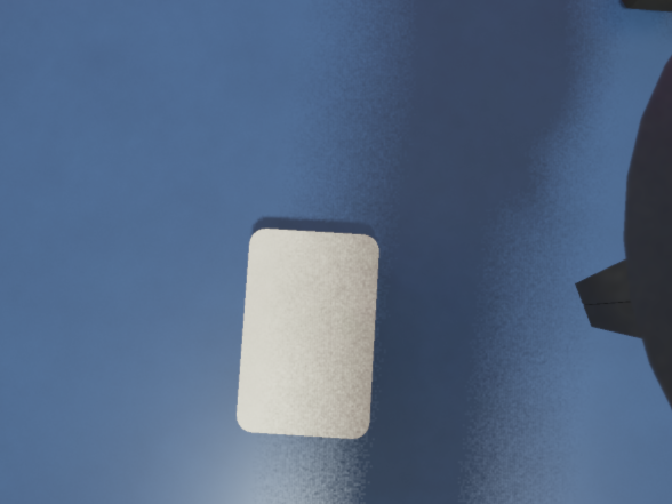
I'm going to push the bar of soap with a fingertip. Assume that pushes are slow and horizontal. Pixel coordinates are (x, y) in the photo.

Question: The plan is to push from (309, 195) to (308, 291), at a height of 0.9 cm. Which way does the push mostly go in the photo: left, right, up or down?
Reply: down

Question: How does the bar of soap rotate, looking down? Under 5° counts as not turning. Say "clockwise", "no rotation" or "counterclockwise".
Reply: no rotation
